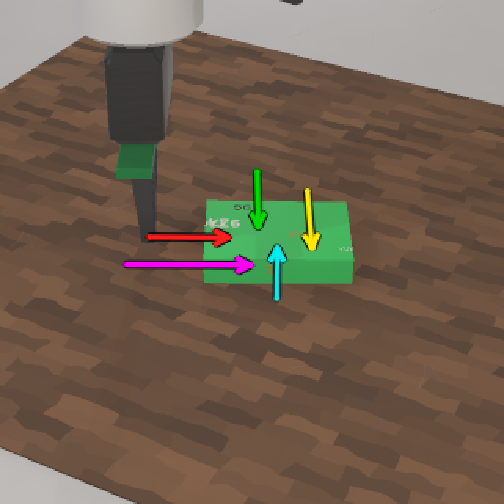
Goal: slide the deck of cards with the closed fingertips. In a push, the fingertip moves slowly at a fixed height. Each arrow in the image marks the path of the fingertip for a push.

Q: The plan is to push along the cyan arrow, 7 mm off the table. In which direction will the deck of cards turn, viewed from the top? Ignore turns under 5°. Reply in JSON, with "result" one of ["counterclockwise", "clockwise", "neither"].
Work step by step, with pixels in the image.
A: The push goes from [276, 298] to [277, 247].
In the image, it goes mostly up.
The center of mass is at [277, 241].
The push's line passes through the center of mass.
Pushing up, through the center of mass, slides it with almost no turn.
Answer: {"result": "neither"}
